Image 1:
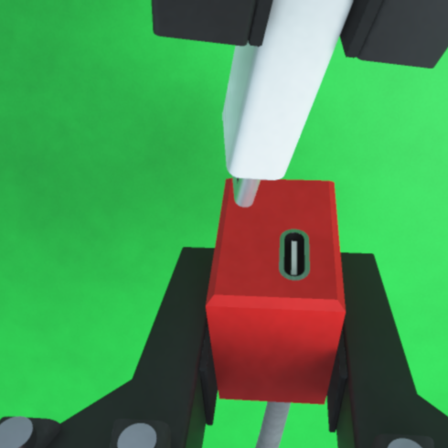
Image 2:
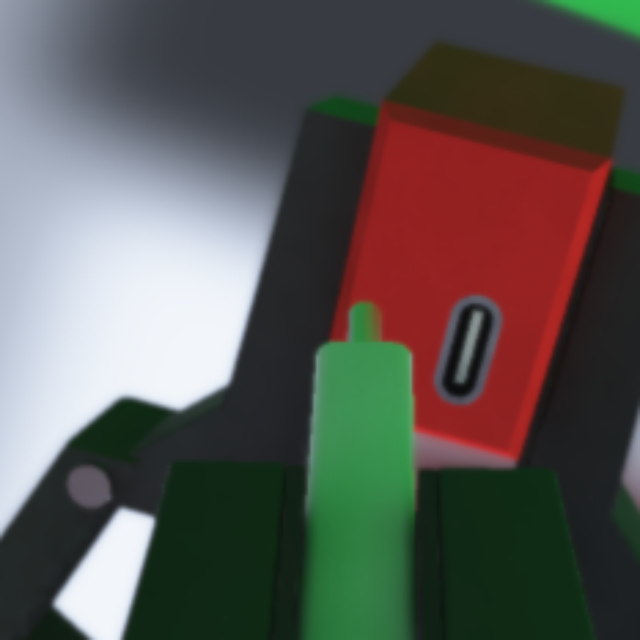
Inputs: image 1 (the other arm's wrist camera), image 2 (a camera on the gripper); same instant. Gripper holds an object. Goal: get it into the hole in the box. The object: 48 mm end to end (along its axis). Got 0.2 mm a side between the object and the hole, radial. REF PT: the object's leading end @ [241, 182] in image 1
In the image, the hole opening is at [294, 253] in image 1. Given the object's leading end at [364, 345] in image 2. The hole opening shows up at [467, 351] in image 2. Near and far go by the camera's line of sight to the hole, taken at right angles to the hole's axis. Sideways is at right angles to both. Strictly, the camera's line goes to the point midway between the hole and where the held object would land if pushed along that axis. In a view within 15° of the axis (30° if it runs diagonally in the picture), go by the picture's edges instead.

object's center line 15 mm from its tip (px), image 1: [267, 92]
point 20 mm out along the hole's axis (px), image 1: [303, 132]
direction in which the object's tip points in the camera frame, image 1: [-0.19, 0.49, 0.85]
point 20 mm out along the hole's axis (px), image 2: [430, 449]
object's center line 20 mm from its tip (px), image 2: [360, 512]
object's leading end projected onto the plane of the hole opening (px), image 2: [389, 300]
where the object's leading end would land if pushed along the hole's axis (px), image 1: [243, 239]
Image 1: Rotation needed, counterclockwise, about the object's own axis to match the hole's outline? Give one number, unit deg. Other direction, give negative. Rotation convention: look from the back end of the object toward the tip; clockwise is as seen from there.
-10
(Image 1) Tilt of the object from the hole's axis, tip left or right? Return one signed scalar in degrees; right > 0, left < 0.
-13
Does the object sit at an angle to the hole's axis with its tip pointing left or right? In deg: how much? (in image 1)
left, 13 deg
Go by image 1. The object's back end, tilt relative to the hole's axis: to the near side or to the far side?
near side
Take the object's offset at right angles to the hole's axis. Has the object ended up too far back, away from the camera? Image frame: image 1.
Yes
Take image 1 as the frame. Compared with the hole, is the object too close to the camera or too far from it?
Too far
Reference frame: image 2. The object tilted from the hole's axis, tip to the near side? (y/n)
yes
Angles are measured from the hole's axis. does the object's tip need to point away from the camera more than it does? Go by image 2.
yes
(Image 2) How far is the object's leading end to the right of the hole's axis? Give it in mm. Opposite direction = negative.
-7.8
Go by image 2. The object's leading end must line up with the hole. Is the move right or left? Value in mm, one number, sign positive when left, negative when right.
-7.8
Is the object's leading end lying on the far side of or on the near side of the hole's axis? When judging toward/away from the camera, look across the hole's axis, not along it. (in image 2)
near side
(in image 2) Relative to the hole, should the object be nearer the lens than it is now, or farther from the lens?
Farther
